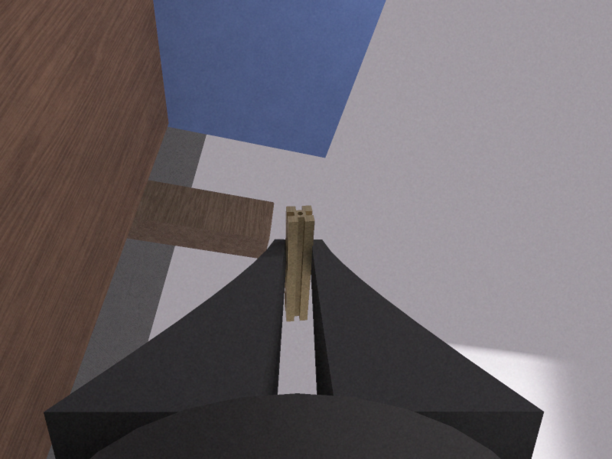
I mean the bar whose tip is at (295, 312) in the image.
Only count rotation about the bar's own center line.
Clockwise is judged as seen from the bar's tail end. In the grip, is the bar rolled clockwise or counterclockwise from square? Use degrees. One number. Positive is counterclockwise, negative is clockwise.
7
